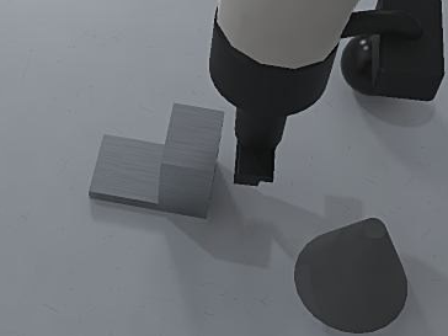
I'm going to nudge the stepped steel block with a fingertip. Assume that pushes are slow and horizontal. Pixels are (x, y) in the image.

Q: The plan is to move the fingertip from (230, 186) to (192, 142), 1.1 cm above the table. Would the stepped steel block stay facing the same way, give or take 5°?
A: No
